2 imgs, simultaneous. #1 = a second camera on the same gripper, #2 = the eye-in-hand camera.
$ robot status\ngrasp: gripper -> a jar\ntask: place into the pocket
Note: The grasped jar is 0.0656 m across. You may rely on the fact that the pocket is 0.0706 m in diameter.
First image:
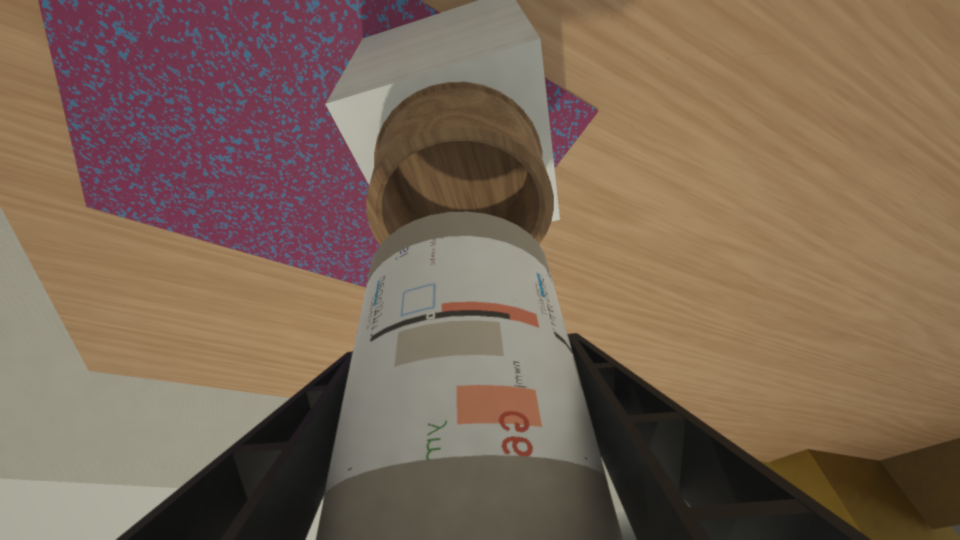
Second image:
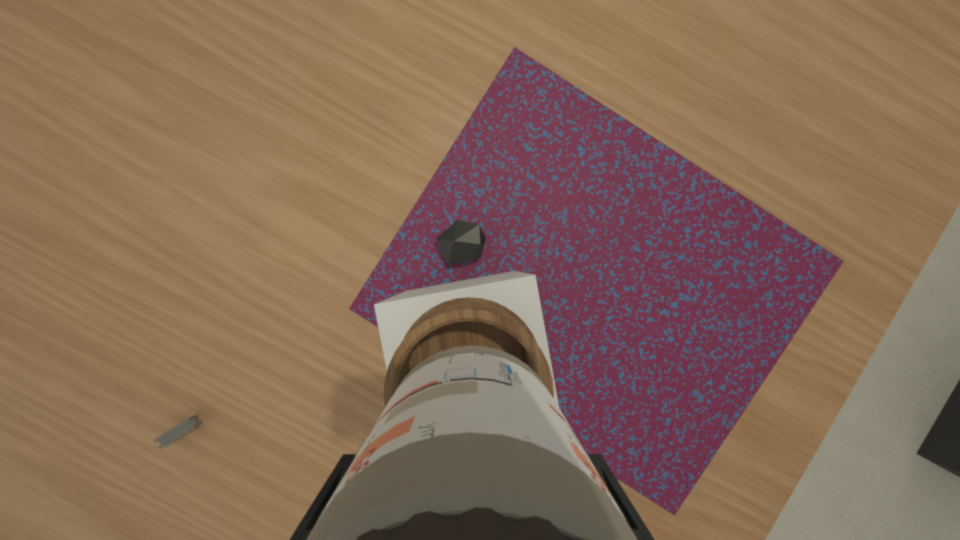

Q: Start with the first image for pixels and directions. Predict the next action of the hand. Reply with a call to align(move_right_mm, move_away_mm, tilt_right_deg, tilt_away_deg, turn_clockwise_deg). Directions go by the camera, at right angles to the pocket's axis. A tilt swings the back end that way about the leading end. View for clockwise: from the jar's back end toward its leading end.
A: align(1.6, 0.0, 0, 0, 0)
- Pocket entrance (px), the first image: (461, 217)
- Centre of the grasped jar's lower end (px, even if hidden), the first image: (459, 279)
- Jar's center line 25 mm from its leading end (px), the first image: (461, 335)
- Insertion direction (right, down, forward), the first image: [-0.05, -0.72, 0.69]
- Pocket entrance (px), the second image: (468, 394)
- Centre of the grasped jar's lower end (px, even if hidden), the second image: (472, 429)
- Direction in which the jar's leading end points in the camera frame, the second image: [0.00, -0.03, 1.00]
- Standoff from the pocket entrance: 0.037 m
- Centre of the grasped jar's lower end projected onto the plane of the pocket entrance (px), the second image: (472, 394)
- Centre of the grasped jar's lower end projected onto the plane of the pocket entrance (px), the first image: (457, 218)
